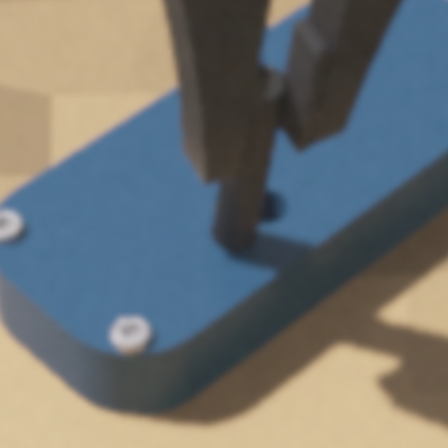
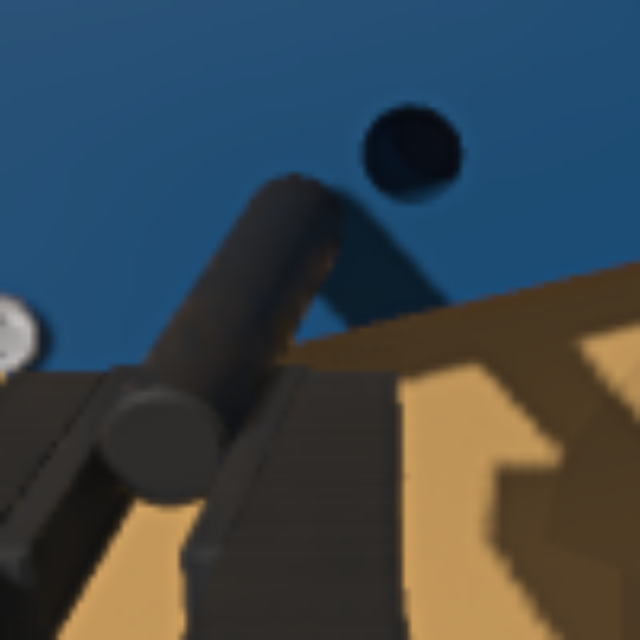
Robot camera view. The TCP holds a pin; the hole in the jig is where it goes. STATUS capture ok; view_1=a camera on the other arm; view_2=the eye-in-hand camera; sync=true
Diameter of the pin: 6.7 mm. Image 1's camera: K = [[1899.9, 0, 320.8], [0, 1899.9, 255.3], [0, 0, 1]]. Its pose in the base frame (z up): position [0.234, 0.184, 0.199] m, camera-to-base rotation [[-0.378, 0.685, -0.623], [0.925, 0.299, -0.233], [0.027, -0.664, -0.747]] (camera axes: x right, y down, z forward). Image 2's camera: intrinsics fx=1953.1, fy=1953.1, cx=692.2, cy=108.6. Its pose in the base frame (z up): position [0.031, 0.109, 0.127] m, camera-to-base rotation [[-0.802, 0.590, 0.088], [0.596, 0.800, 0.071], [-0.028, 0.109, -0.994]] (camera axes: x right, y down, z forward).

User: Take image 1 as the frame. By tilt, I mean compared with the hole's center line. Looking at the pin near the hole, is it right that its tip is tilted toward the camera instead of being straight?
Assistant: No

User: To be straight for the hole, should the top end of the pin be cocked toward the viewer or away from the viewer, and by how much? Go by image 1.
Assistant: Away from the viewer, 8°

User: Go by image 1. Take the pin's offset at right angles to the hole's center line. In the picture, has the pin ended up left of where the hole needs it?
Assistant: Yes

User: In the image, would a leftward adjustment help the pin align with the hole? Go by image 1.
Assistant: No

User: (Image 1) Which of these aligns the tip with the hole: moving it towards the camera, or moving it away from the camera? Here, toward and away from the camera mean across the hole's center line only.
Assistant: Away
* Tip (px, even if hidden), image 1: [233, 234]
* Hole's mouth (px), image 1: [264, 206]
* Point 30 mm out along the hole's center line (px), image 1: [265, 54]
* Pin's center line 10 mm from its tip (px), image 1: [241, 194]
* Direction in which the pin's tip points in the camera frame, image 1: [-0.14, 0.55, 0.82]
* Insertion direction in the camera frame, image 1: [-0.03, 0.66, 0.75]
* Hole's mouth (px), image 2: [412, 154]
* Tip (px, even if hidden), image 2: [297, 218]
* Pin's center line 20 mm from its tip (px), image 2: [230, 335]
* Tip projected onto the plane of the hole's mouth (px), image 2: [304, 214]
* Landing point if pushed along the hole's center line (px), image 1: [233, 243]
